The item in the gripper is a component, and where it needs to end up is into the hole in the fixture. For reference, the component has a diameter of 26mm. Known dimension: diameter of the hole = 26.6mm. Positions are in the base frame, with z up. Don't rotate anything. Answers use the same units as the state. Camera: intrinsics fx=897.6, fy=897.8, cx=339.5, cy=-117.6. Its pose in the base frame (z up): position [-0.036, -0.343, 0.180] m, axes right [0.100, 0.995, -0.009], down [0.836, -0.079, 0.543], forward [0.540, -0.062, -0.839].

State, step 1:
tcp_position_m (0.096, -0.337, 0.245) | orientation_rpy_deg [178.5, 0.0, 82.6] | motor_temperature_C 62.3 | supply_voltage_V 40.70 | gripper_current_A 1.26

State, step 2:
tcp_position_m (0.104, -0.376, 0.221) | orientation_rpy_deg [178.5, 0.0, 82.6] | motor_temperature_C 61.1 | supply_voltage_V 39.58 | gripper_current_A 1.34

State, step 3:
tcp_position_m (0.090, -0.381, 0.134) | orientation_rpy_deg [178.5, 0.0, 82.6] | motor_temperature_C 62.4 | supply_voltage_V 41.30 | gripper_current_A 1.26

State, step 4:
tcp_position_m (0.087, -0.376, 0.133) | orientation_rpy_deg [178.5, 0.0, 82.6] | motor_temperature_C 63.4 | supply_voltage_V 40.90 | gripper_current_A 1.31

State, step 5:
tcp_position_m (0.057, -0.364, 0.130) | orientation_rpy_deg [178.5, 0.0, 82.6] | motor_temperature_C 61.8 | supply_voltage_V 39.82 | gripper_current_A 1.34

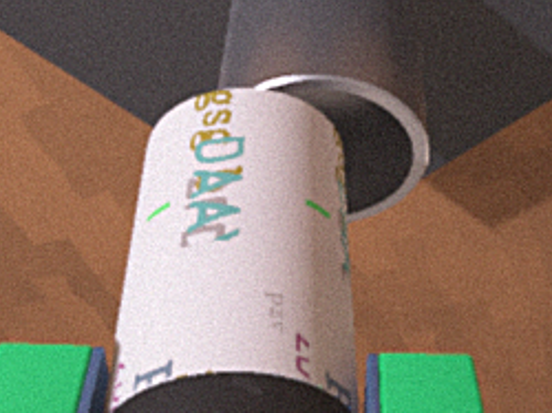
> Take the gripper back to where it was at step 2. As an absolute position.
(0.104, -0.376, 0.221)
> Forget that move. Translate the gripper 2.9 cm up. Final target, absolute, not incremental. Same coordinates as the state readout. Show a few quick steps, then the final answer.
Now at (0.057, -0.364, 0.130)
Move by (0.000, 0.000, 0.029)
x: 0.057 + 0.000 = 0.057
y: -0.364 + 0.000 = -0.364
z: 0.130 + 0.029 = 0.159
Final answer: (0.057, -0.364, 0.159)
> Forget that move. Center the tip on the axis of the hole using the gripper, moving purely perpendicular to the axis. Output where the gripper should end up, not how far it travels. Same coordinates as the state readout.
(0.062, -0.355, 0.130)
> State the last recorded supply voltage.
39.82 V
